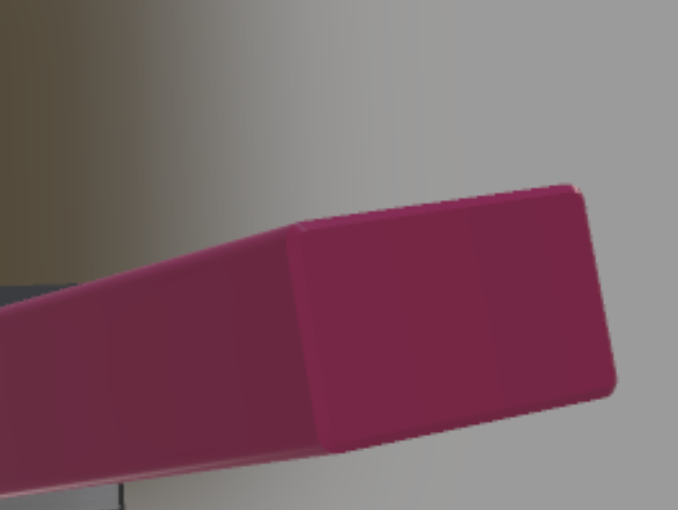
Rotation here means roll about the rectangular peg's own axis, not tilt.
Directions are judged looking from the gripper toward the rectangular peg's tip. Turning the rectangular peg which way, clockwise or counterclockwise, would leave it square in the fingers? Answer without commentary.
Counterclockwise

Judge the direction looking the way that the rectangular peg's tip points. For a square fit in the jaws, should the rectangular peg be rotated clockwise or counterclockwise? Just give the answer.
Counterclockwise

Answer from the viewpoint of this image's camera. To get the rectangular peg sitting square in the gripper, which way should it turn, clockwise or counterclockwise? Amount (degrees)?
6° clockwise

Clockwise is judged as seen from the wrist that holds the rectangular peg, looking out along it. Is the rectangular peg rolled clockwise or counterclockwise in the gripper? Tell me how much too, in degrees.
6° clockwise
